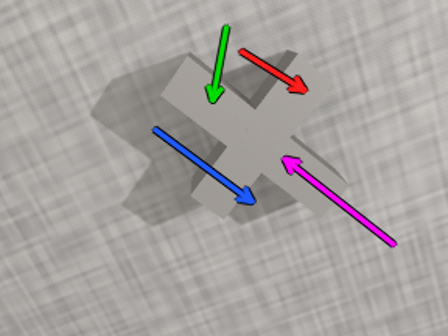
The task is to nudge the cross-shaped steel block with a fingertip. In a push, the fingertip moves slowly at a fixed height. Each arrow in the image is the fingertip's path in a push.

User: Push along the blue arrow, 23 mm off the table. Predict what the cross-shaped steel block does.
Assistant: It slides, and turns counterclockwise by about 45° (seen from above).
